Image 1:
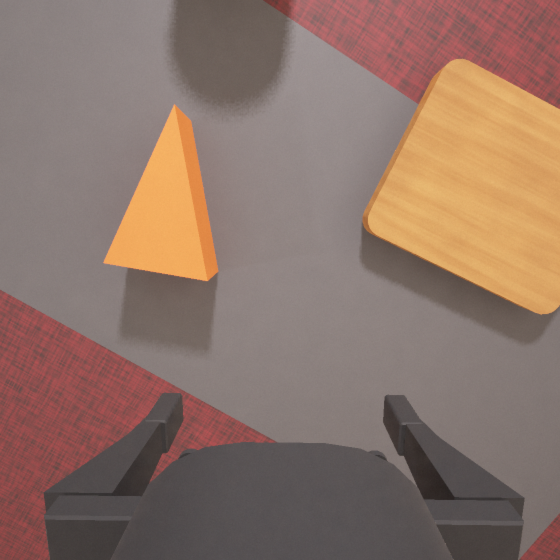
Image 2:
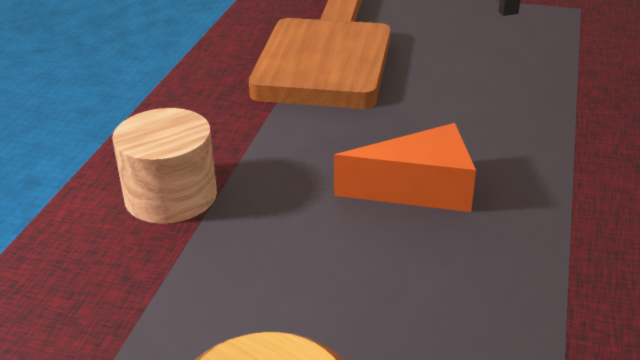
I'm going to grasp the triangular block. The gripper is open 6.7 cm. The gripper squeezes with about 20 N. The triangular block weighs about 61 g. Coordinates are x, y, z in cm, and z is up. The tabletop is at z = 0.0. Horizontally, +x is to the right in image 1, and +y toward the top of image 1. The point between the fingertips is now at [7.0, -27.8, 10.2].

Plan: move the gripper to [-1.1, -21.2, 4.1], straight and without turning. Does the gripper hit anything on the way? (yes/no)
no

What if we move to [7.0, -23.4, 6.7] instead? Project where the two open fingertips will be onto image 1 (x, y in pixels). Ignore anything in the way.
[201, 261] and [365, 262]
